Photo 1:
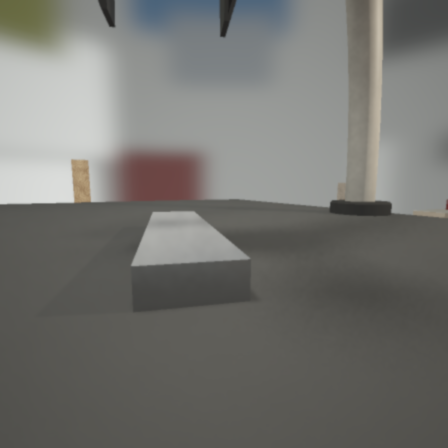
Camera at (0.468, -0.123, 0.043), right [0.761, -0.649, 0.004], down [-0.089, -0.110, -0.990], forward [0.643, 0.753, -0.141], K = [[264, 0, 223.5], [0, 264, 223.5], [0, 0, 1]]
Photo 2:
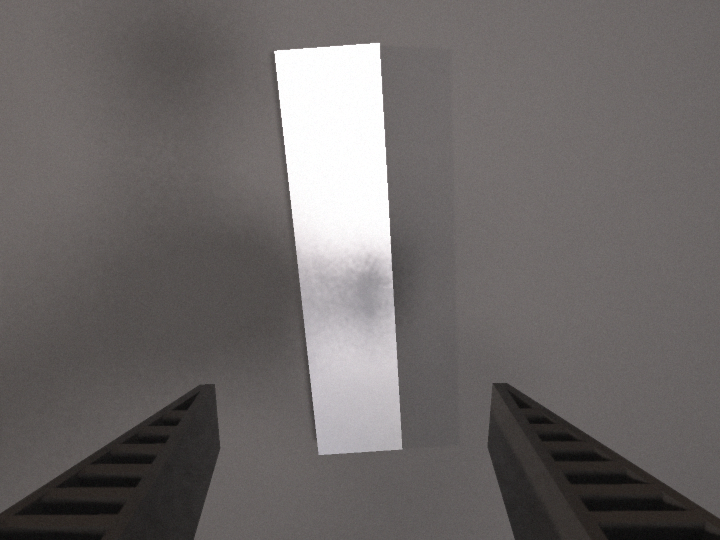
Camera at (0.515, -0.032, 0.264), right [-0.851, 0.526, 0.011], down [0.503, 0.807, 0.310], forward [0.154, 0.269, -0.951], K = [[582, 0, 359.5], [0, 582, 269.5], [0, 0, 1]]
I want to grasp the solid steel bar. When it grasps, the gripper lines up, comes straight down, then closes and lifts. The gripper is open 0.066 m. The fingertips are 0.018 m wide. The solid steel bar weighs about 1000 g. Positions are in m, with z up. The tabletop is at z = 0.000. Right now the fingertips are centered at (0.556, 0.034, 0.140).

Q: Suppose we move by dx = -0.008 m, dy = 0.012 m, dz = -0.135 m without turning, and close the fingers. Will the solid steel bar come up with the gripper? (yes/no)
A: no
